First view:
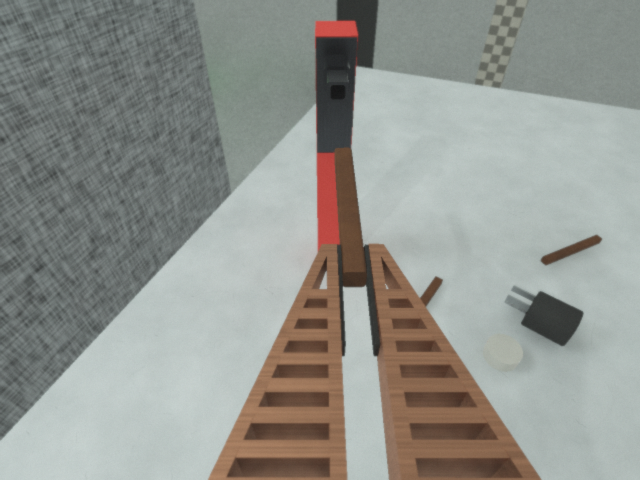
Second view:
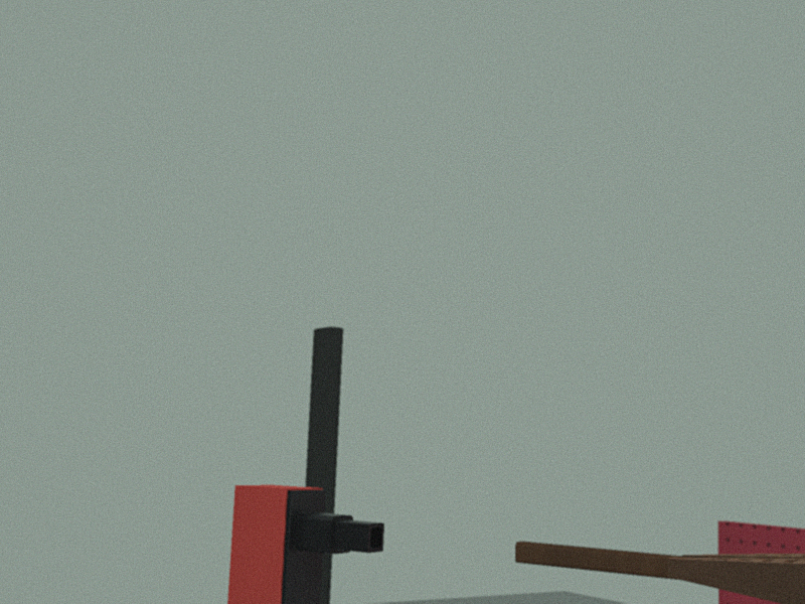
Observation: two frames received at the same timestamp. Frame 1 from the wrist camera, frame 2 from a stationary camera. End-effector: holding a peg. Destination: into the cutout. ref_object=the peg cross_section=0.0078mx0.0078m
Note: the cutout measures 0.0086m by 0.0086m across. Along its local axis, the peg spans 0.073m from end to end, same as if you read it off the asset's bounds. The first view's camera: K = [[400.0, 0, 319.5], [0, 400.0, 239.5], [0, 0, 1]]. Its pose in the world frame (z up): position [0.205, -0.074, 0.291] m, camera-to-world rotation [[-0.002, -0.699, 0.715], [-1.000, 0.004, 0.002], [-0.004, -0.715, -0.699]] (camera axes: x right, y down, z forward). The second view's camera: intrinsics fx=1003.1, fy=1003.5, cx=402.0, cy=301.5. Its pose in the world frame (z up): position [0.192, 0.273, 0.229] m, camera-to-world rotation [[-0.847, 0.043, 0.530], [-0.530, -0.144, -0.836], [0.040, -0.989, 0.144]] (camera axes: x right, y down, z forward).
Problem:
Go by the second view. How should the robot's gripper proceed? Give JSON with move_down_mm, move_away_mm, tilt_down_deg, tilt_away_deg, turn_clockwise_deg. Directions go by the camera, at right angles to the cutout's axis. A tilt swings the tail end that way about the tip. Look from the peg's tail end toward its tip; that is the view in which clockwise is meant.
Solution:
{"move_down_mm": 0.0, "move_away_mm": -0.1, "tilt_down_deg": 0, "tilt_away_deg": 0, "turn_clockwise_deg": 0}
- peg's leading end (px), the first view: [343, 155]
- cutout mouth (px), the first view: [337, 92]
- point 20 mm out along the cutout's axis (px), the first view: [339, 108]
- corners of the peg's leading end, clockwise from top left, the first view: [334, 147], [352, 147], [351, 162], [334, 162]
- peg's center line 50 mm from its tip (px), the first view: [350, 230]
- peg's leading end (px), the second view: [519, 551]
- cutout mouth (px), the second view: [376, 537]
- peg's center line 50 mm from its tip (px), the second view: [647, 564]
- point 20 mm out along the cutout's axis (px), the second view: [417, 541]
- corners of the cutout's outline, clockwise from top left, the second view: [370, 527], [382, 526], [381, 547], [369, 549]
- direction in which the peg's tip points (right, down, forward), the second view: [-0.85, 0.04, 0.52]
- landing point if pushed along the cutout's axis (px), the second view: [376, 537]
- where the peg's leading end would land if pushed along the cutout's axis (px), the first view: [338, 92]
